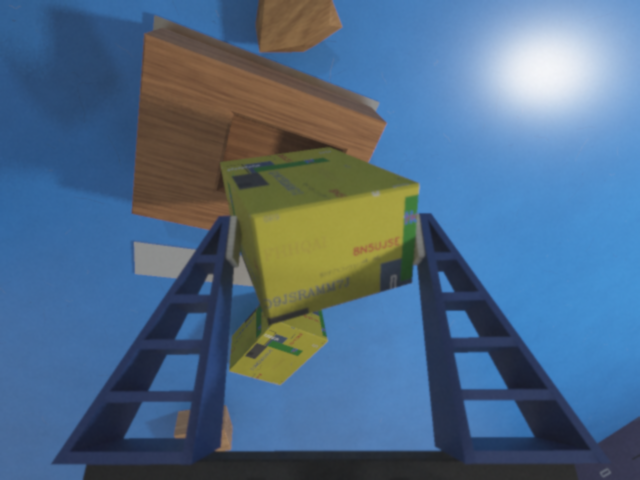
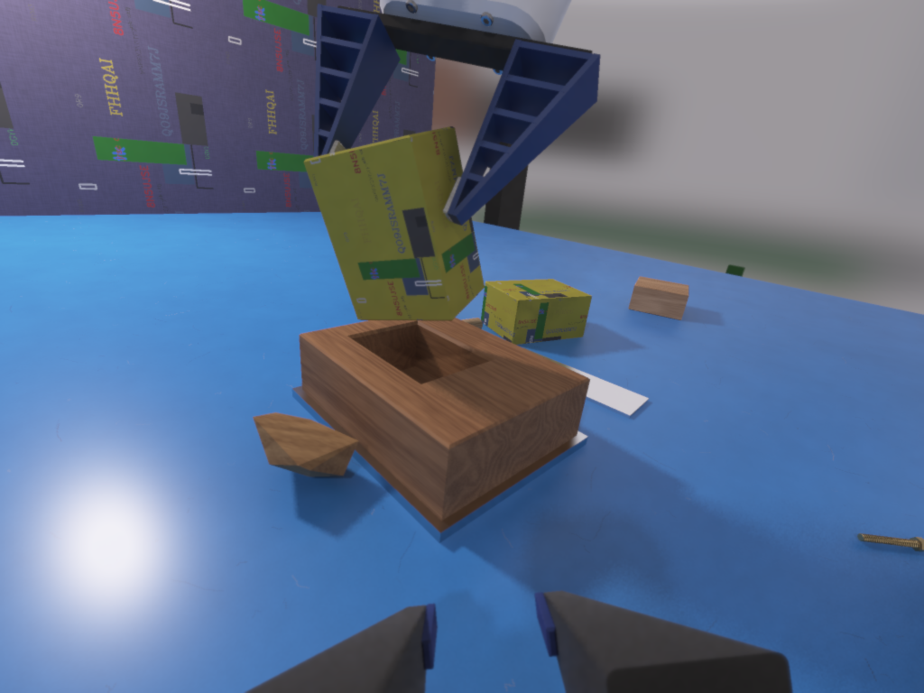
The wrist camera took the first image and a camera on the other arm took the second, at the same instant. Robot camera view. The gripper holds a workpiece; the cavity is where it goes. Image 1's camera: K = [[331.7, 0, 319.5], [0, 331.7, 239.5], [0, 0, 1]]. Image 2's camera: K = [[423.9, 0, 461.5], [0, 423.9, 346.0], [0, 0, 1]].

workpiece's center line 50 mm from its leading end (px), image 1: [319, 230]
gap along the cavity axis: 22.0 mm
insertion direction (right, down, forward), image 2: [-0.09, 0.91, 0.40]
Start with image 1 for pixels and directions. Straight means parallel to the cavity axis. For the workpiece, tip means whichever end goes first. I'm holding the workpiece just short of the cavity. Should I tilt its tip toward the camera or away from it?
Toward the camera.
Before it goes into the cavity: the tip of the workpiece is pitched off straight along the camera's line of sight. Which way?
Away from the lens
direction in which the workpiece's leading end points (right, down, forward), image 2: [0.20, 0.87, 0.45]
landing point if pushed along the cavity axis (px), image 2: [419, 347]
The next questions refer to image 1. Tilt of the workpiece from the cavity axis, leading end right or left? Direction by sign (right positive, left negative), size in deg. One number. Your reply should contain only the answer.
-14
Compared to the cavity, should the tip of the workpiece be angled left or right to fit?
Right.
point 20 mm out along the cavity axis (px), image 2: [421, 308]
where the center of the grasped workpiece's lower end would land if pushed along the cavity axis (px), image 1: [279, 172]
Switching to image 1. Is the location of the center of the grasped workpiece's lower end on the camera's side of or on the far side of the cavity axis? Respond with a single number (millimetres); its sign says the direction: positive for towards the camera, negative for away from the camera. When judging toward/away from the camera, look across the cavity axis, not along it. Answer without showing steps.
-0.2
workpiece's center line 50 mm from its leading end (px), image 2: [393, 195]
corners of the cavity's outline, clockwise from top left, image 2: [351, 336], [417, 321], [490, 358], [421, 381]
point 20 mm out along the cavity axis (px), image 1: [281, 189]
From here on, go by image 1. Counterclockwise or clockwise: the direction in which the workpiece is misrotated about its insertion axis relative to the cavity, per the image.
counterclockwise
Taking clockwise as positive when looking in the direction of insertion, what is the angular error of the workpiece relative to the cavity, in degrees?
-21°
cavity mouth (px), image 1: [279, 171]
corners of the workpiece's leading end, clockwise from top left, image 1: [221, 163], [327, 148], [330, 215], [235, 234]
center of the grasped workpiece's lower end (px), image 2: [422, 304]
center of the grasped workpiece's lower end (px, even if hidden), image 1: [281, 191]
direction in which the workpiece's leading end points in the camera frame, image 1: [-0.36, -0.39, 0.85]
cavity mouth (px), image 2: [419, 347]
